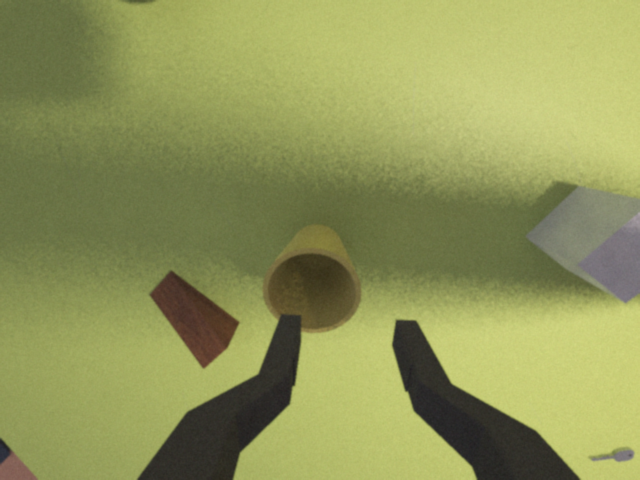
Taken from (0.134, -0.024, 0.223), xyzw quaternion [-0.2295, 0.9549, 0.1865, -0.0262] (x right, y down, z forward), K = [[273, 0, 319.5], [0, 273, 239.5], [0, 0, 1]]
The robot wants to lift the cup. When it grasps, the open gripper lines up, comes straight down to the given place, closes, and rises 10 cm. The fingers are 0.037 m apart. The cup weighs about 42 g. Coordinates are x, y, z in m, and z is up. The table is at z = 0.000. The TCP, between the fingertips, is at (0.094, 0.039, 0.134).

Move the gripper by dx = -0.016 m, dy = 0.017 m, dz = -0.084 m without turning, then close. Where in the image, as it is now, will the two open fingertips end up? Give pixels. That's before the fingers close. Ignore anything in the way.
(323, 275) and (374, 277)

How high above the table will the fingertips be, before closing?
0.050 m

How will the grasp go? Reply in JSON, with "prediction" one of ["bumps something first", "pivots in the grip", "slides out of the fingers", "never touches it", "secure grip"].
{"prediction": "secure grip"}
